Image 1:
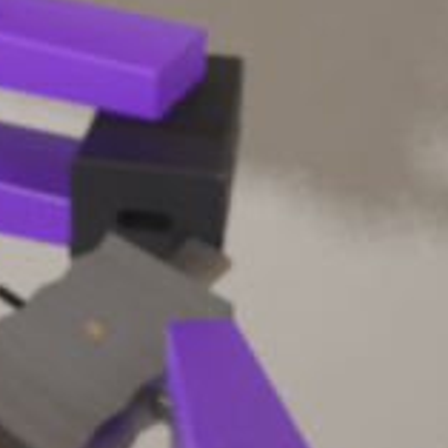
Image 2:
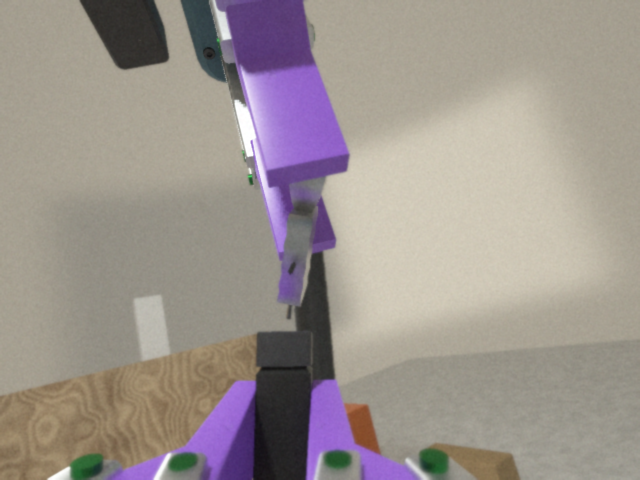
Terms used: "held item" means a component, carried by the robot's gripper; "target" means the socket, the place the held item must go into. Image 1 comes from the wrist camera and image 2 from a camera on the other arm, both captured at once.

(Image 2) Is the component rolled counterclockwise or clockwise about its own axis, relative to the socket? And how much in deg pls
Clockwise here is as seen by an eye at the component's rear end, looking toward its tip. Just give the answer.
clockwise, 3°
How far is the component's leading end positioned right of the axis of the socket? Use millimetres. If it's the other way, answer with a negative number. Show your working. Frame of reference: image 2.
Tip at (289, 315), socket at (286, 331)
Gap along the axis ≈ 5.2 mm
Pushed straight in, it lands at (289, 332)
Its miss has a component of 2.9 px right
Scale that way ≈ 3.42 px/mm
Offset = 2.9 / 3.42 = 0.8 mm
=> 0.8
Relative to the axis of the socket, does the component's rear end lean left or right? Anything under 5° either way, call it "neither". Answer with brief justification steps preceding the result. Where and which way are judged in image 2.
Tip at (289, 315)
30 mm back along its center line: (303, 221)
If it were straight, that would be at (290, 221)
The difference has a component of 11.7 px right
At about 3.27 px/mm, that's 11.7 / 3.27 = 3.6 mm
Its rear end leans asin(3.6 / 30) = 7° that way, so its tip points left
=> right
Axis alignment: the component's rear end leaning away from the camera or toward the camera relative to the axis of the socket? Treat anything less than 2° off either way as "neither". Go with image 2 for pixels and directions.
toward
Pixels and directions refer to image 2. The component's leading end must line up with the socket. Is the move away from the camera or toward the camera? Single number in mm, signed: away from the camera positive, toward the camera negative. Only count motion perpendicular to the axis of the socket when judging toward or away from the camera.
-8.3
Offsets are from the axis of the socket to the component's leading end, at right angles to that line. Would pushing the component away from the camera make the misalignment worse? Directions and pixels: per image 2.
Yes
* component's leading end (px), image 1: (211, 253)
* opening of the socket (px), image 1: (144, 221)
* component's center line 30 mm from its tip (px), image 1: (22, 418)
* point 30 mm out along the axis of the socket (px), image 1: (98, 380)
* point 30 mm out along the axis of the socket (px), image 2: (287, 229)
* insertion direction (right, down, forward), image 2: [0.02, 0.97, -0.26]
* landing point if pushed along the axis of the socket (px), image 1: (215, 230)
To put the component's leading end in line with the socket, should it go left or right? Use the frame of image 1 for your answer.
left
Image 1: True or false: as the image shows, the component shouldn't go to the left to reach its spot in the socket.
False
